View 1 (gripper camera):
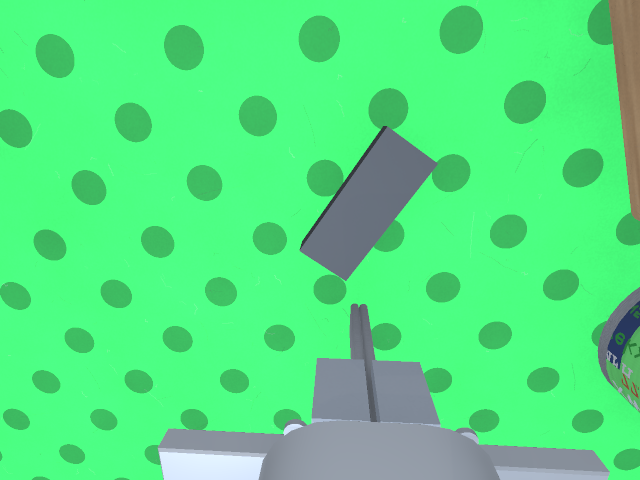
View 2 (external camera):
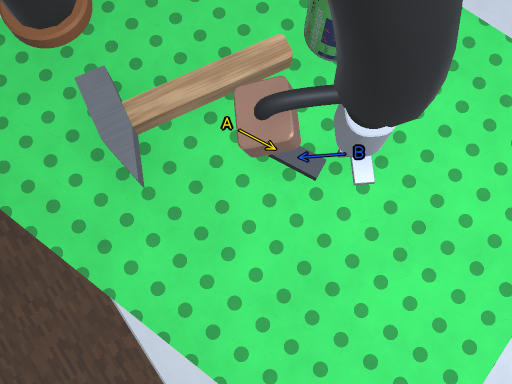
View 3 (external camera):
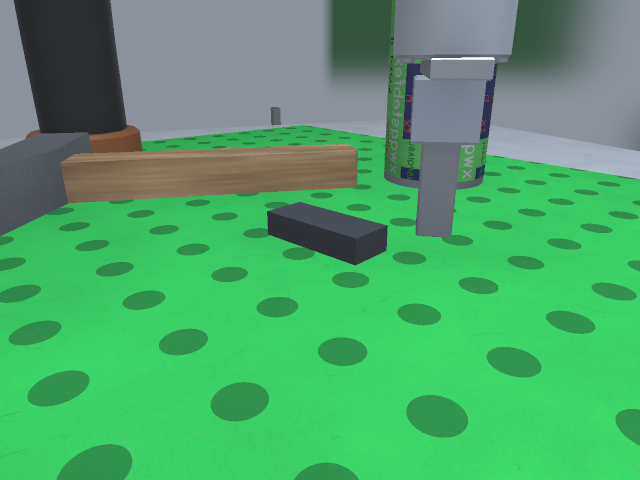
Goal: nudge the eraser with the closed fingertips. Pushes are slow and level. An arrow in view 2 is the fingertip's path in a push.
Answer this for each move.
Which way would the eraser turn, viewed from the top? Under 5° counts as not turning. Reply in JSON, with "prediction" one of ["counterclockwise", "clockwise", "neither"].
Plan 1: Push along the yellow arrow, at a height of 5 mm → {"prediction": "neither"}
